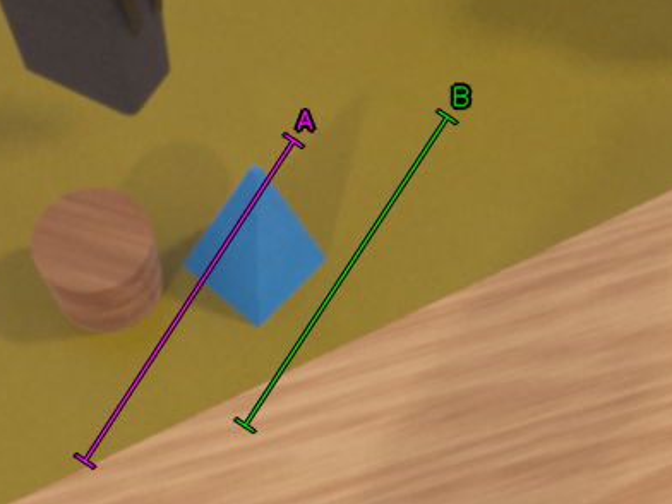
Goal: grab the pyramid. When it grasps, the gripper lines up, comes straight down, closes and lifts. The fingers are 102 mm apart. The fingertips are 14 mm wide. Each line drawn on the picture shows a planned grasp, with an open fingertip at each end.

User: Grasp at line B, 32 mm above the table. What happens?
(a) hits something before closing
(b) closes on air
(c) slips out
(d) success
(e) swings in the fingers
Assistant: b
